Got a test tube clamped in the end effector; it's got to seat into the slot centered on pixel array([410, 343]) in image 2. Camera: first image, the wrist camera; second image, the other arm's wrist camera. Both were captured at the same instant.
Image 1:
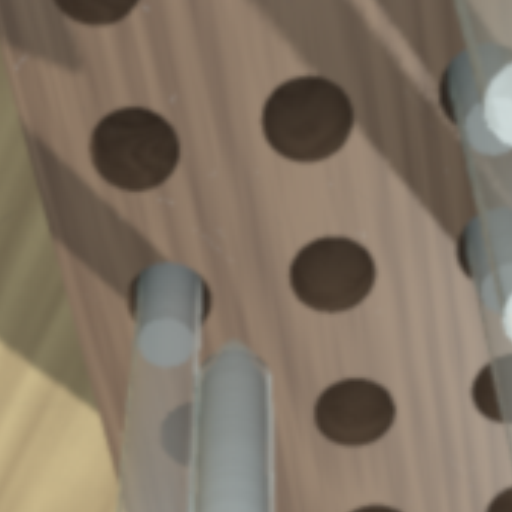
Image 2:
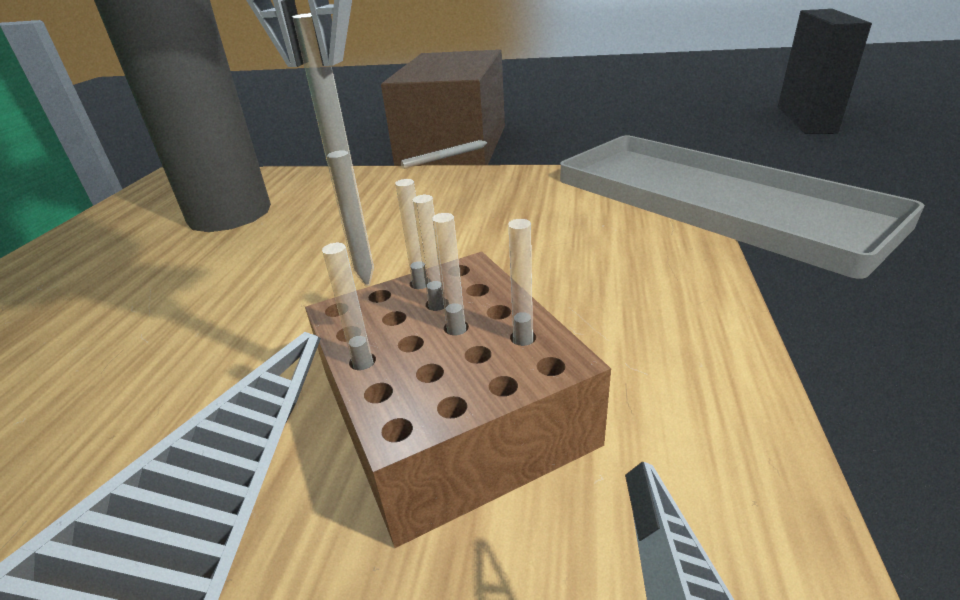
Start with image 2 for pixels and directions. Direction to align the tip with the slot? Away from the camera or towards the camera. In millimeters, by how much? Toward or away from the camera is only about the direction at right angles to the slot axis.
towards, 6 mm
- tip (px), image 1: (234, 346)
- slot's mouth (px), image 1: (332, 275)
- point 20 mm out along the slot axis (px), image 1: (339, 357)
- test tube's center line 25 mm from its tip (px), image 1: (232, 476)
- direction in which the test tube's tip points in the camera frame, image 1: [0.03, -0.62, 0.78]
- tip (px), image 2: (367, 285)
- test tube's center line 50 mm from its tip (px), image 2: (339, 164)
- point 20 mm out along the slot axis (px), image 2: (403, 305)
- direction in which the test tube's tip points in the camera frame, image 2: [0.07, 0.82, 0.56]
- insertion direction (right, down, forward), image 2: [0.07, 0.82, 0.56]
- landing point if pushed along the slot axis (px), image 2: (379, 341)
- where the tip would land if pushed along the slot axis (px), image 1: (235, 227)
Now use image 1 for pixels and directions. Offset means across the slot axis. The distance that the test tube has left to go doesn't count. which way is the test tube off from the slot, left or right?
left
